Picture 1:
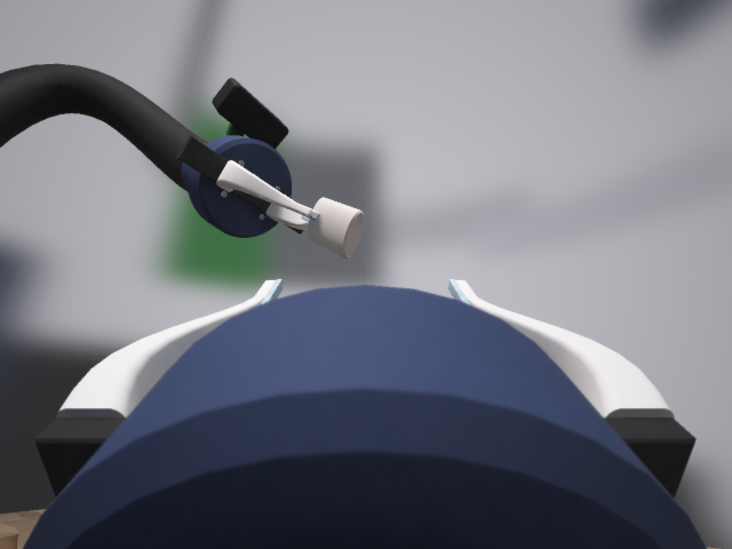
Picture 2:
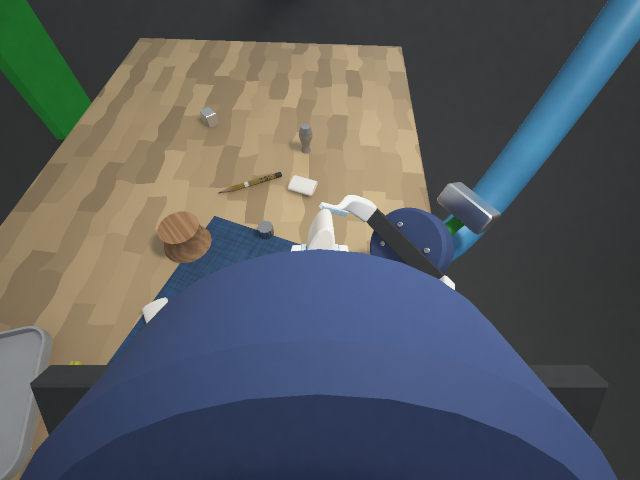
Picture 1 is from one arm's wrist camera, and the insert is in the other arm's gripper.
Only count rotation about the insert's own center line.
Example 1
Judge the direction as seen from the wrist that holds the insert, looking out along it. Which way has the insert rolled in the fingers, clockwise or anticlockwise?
Clockwise

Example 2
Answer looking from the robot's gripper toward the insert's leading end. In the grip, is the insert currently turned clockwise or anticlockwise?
Clockwise

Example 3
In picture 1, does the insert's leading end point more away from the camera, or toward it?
Toward

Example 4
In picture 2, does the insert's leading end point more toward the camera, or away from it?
Away

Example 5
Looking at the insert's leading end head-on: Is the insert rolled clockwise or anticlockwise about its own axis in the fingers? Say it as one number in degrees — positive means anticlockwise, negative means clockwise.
16
